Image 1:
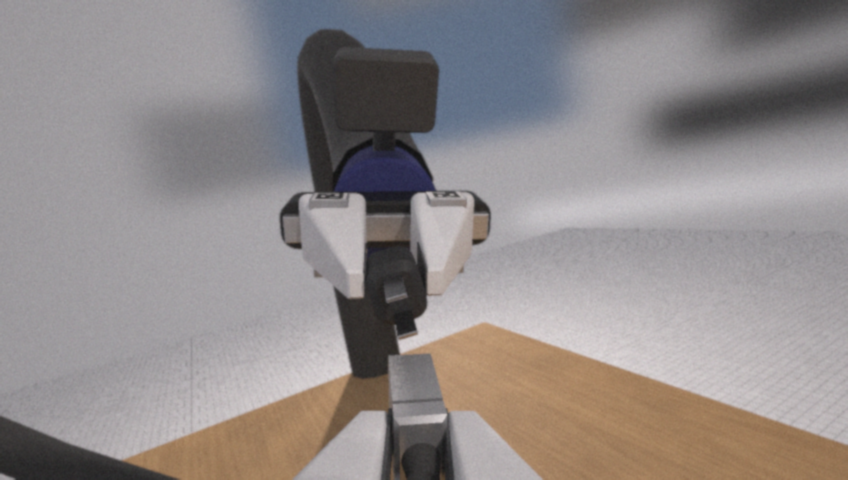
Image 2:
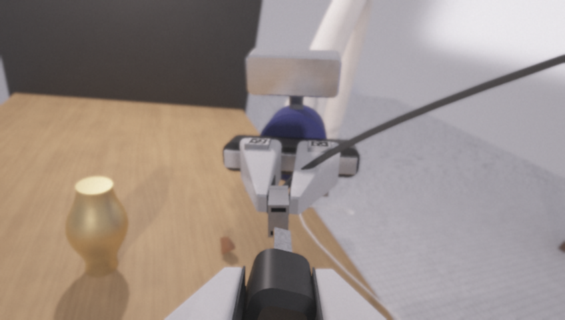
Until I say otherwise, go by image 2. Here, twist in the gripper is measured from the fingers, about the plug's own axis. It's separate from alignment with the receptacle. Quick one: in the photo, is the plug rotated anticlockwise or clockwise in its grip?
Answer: It's rotated clockwise in its grip.
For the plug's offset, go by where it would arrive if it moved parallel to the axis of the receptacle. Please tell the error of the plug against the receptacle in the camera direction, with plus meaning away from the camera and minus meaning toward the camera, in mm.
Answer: -6.1 mm
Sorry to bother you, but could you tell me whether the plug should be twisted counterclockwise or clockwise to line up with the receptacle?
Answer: Counterclockwise
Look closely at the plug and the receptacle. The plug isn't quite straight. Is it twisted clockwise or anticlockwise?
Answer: clockwise
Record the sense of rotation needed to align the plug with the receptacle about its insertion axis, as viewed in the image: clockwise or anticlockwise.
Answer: anticlockwise
